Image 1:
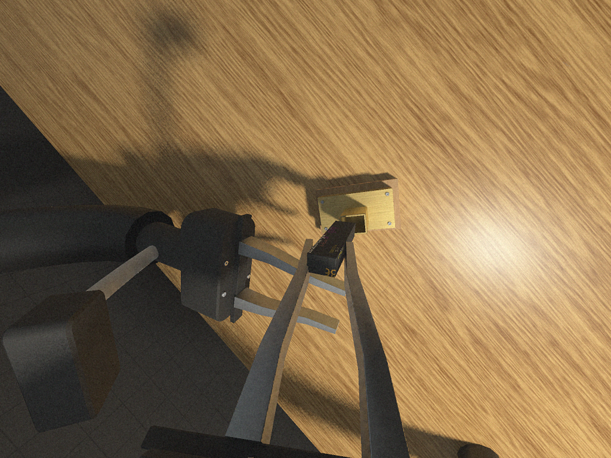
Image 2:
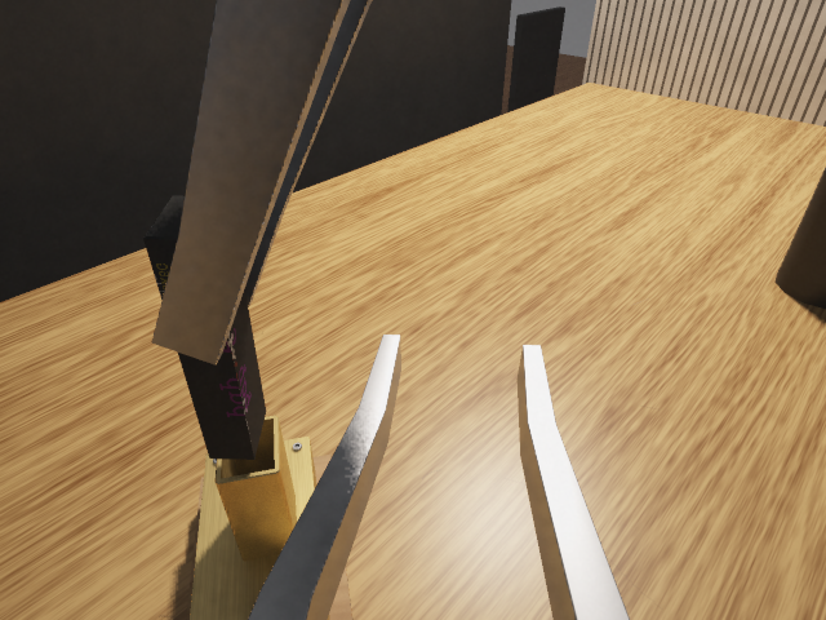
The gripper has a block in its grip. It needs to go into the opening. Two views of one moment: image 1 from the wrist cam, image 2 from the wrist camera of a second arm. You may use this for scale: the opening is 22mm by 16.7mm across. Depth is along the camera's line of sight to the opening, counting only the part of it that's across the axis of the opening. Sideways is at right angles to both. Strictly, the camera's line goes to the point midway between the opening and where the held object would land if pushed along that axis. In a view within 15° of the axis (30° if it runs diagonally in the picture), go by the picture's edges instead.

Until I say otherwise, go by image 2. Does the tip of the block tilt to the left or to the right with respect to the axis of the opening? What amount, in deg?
2 deg left
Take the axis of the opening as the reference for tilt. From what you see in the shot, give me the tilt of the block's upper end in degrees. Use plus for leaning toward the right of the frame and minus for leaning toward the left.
2°
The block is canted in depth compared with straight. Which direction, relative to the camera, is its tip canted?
Away from the camera
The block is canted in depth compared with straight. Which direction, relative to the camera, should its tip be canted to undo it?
Toward the camera
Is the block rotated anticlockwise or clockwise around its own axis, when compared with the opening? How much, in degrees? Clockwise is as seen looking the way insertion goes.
12 deg clockwise
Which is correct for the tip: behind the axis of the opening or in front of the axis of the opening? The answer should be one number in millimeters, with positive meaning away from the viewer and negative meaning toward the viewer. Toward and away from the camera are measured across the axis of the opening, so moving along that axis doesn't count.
-6.1
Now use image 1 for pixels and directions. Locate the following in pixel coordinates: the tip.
[344, 228]
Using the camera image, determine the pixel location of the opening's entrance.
[353, 224]
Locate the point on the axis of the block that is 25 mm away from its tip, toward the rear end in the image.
[339, 237]
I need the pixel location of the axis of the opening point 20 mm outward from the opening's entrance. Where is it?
[351, 230]
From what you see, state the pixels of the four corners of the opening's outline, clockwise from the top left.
[340, 217], [364, 215], [365, 232], [342, 234]
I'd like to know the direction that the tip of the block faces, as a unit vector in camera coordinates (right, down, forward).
[0.33, -0.29, 0.90]
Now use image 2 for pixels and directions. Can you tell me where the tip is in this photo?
[239, 434]
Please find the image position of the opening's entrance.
[248, 446]
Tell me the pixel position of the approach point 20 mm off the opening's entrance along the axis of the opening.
[236, 404]
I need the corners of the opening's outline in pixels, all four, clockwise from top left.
[224, 426], [273, 418], [274, 468], [220, 478]
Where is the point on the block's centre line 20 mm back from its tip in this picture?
[229, 390]
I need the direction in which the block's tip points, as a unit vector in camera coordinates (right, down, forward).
[-0.06, 0.77, 0.64]
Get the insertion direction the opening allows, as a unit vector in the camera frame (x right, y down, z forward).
[0.00, 0.81, 0.59]
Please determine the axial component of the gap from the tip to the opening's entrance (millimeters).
13.1
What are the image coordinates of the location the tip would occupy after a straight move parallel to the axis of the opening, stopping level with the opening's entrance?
[247, 461]
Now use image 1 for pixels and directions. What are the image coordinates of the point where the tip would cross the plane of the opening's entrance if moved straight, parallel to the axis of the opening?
[346, 225]
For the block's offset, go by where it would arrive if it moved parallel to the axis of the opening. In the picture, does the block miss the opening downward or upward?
It misses downward in the picture.
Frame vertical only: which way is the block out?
Toward the bottom
